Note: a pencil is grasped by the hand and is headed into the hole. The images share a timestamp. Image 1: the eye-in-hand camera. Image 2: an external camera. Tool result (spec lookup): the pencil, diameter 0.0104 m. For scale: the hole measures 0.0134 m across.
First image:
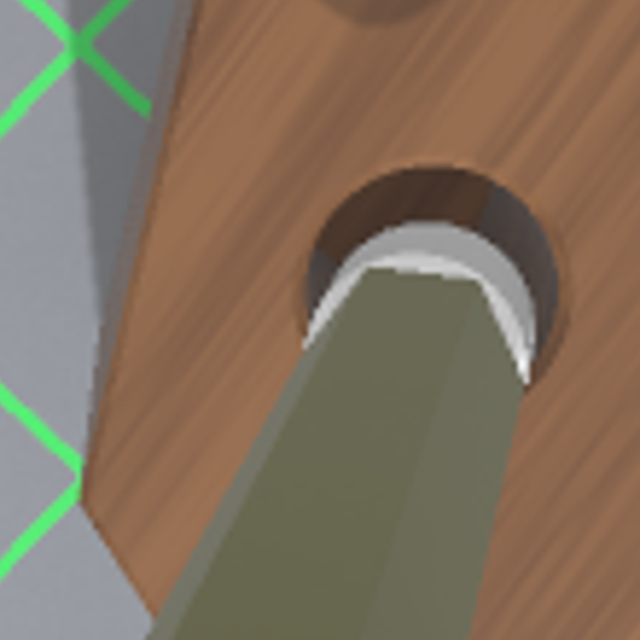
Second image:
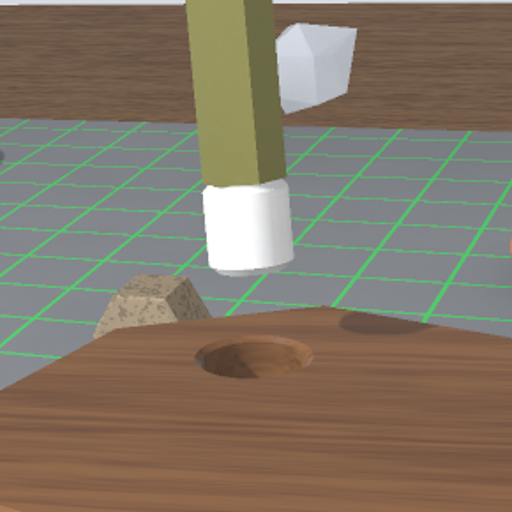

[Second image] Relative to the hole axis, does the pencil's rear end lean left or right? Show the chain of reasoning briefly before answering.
Leading end at (252, 268)
30 mm back along its center line: (230, 24)
If it were straight, that would be at (243, 26)
The difference has a component of 13.2 px left
At about 8.51 px/mm, that's 13.2 / 8.51 = 1.6 mm
Its rear end leans asin(1.6 / 30) = 3° that way, so its leading end points right
Final answer: Left

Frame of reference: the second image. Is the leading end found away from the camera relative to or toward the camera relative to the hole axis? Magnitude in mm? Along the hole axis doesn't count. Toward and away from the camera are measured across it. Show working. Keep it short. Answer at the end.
Leading end at (252, 268), hole at (253, 356)
Gap along the axis ≈ 11.2 mm
Pushed straight in, it lands at (254, 353)
Its miss has a component of 3.2 px away from the camera
Scale that way ≈ 2.92 px/mm
Offset = 3.2 / 2.92 = 1.1 mm
Final answer: Away, 1.1 mm

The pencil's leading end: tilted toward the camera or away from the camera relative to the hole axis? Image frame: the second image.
Toward
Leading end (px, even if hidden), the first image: (430, 323)
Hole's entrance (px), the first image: (433, 293)
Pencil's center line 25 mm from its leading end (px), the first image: (388, 432)
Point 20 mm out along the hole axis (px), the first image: (462, 373)
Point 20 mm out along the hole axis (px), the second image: (248, 203)
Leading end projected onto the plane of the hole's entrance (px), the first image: (415, 281)
